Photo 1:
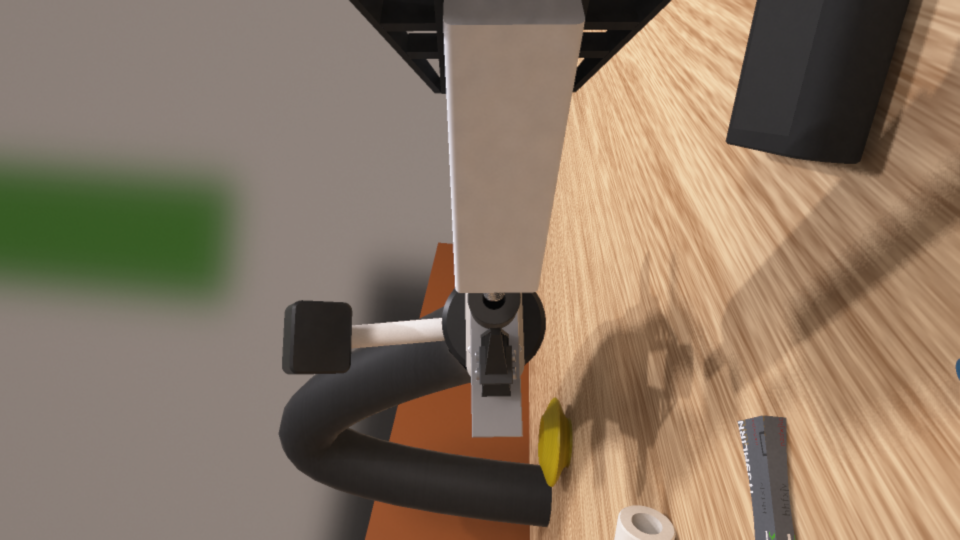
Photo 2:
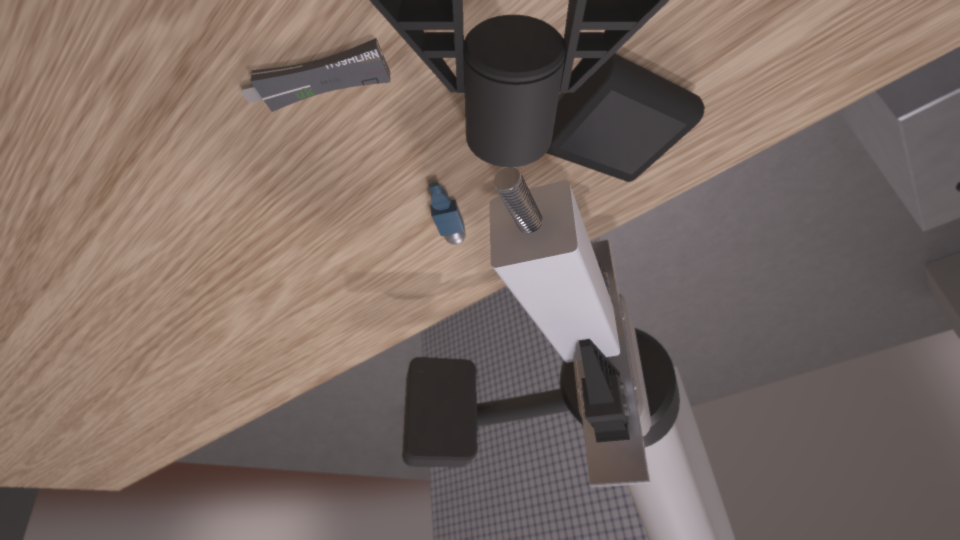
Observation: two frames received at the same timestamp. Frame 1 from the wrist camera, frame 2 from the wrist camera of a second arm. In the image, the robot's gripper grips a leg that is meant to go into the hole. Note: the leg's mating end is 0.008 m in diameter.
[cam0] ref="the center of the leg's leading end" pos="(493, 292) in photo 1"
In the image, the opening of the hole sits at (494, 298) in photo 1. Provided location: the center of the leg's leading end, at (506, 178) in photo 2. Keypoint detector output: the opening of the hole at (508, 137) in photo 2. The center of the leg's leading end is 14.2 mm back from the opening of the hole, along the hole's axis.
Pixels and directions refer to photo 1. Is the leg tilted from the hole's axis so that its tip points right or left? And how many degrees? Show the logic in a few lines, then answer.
Tip at (493, 292)
50 mm back along its center line: (499, 200)
If it were straight, that would be at (494, 263)
The difference has a component of 4.8 px right
At about 3.74 px/mm, that's 4.8 / 3.74 = 1.3 mm
Its rear end leans asin(1.3 / 50) = 1° that way, so its tip points left
Final answer: left, 1 deg
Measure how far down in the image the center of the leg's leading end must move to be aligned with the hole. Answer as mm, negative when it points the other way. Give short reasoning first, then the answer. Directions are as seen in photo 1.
Tip at (493, 292), hole at (494, 298)
Gap along the axis ≈ 14.2 mm
Pushed straight in, it lands at (493, 297)
Its miss has a component of 0.7 px up in the image
Scale that way ≈ 2.59 px/mm
Offset = 0.7 / 2.59 = 0.3 mm
Final answer: 0.3
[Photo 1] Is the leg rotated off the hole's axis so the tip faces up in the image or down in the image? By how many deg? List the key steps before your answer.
Tip at (493, 292)
50 mm back along its center line: (499, 200)
If it were straight, that would be at (494, 263)
The difference has a component of 66.8 px up in the image
At about 3.62 px/mm, that's 66.8 / 3.62 = 18.5 mm
Its rear end leans asin(18.5 / 50) = 22° that way, so its tip points down in the image
Final answer: down, 22 deg
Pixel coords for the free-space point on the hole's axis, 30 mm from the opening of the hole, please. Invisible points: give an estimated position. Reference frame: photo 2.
(503, 215)
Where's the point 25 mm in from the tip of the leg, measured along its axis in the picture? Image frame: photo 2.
(533, 228)
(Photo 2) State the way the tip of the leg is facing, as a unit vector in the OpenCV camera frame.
[-0.37, -0.47, -0.80]
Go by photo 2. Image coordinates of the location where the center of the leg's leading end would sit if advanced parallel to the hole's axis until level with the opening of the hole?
(509, 137)
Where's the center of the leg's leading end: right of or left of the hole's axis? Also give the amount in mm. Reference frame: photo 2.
right, 0.3 mm
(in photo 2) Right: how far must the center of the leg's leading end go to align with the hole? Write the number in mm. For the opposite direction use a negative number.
-0.3
